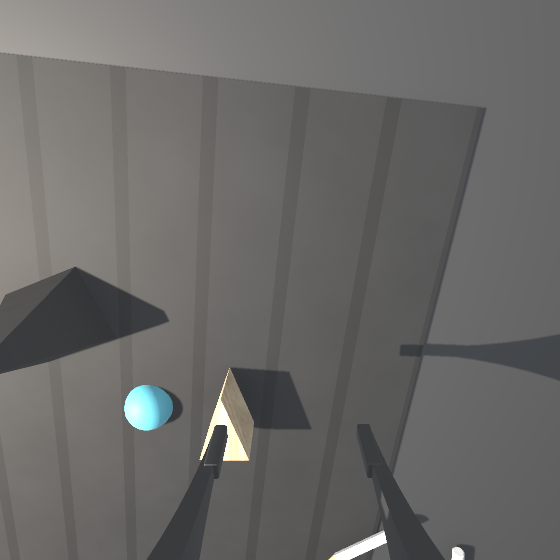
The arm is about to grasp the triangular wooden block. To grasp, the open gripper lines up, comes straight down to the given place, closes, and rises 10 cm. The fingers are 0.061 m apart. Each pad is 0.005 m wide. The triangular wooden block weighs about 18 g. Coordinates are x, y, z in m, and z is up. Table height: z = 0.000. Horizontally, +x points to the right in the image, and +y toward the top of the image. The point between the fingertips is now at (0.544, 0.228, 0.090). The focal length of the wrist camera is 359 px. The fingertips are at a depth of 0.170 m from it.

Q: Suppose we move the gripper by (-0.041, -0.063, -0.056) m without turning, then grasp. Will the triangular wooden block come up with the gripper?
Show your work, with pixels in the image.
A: Open fingertips: (183, 448) and (273, 447)
Their height above the table: 0.033 m
Way in: clear.
The fingers overlap it by 0.005 m from their tips.
Width at the pads: 0.030 m
Once gripped, the pads press on it about 20° from head-on.
Weight: about 18 g
Center of mass: (227, 421), 0.010 m horizontally from the middle of where it's gripped
The pads can hold that.
Answer: Yes
